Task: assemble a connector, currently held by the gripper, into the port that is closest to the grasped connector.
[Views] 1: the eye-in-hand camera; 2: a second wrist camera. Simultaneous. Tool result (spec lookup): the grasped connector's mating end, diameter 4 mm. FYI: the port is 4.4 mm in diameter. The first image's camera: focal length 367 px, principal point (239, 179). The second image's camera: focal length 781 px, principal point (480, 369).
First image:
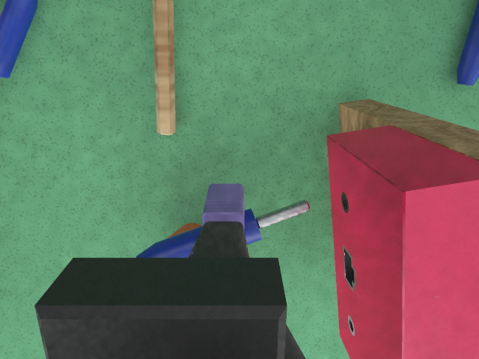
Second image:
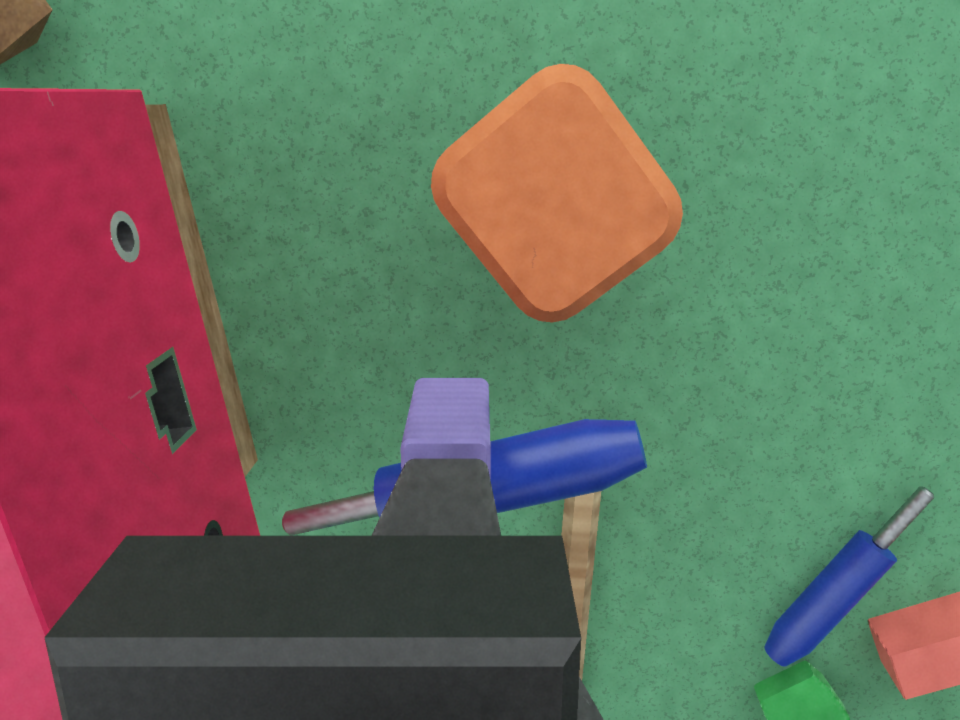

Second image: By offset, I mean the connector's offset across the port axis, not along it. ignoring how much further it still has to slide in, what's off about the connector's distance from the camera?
it's too far
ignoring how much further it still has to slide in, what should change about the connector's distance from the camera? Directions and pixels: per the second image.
make it closer
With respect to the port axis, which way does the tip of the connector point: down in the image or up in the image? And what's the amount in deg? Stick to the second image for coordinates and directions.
Down, 6°
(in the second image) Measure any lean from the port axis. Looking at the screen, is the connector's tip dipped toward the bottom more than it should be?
Yes
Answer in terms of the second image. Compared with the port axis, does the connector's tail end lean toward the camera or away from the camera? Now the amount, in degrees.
Toward, 9°
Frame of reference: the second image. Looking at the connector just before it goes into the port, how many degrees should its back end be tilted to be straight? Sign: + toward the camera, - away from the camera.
-9°
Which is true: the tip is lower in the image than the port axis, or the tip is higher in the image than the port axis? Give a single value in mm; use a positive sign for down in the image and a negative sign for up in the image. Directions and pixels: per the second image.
-1.7
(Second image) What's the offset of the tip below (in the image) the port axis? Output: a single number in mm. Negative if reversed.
-1.7
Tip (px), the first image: (308, 204)
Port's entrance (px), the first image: (345, 202)
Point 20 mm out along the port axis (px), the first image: (283, 212)
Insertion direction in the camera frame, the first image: [0.99, -0.15, 0.01]
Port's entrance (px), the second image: (213, 541)
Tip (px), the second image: (286, 523)
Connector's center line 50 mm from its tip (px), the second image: (589, 455)
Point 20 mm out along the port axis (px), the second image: (335, 530)
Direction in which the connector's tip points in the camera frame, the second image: [-0.94, 0.24, 0.23]
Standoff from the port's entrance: 11.1 mm
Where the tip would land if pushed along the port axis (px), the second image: (220, 530)
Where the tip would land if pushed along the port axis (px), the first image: (341, 199)
